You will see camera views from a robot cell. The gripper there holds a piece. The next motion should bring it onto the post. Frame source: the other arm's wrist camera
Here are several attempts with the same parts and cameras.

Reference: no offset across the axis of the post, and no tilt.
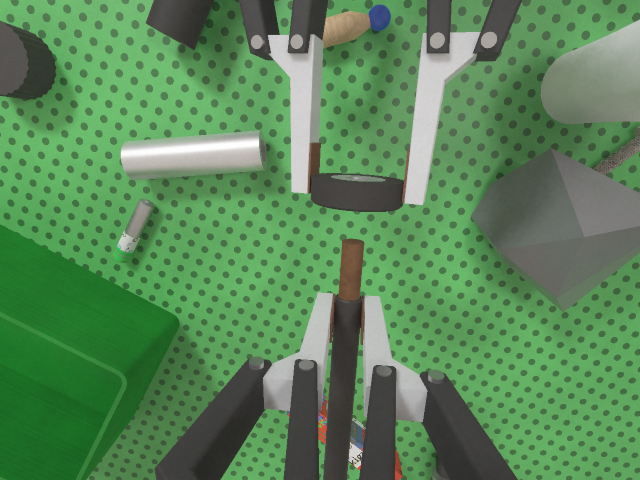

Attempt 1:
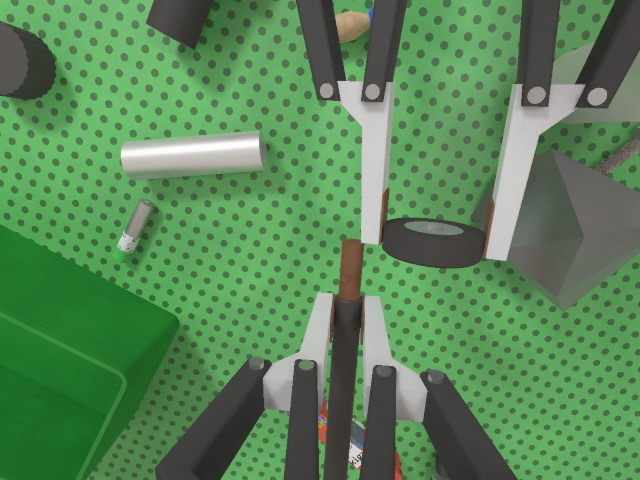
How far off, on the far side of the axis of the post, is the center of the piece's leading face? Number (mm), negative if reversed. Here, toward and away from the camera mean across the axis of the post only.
-6.5
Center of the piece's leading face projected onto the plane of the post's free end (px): (429, 253)
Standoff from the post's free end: 0.2 mm

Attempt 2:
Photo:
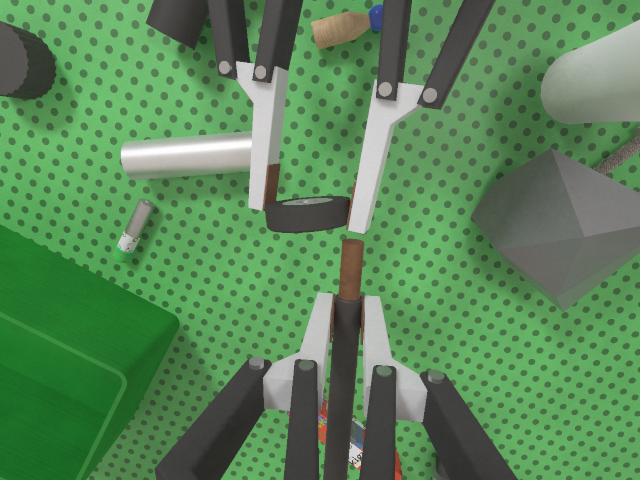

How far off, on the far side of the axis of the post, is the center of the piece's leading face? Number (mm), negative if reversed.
9.0
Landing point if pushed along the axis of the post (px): (309, 233)
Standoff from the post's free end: 3.6 mm

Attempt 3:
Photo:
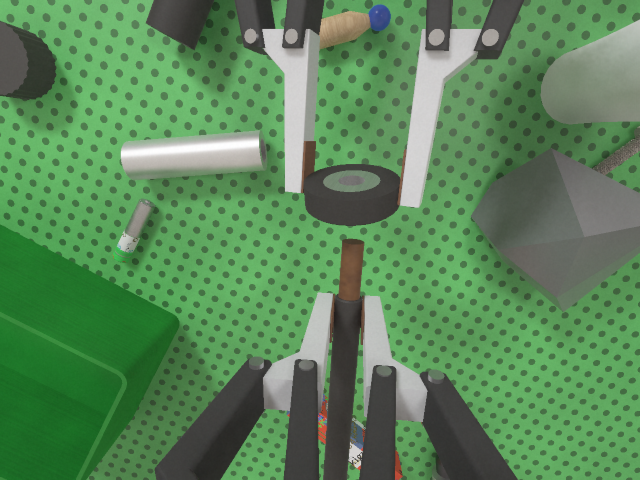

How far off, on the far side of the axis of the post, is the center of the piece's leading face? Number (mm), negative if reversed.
-3.6
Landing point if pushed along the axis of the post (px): (349, 243)
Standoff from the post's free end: 15.1 mm

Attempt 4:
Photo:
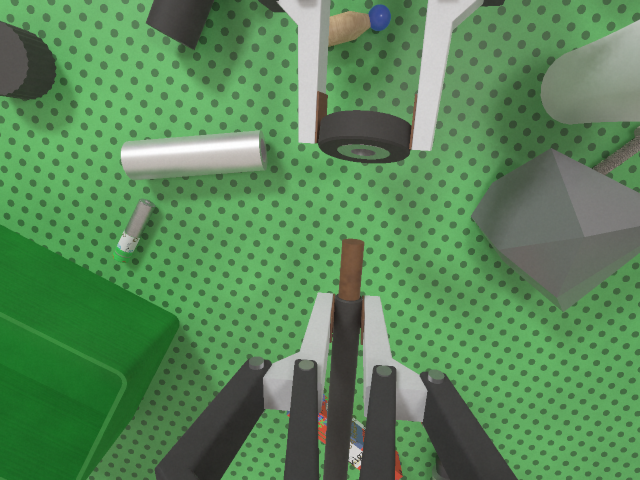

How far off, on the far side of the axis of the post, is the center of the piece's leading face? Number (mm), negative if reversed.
5.2
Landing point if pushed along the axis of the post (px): (356, 238)
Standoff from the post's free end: 33.9 mm
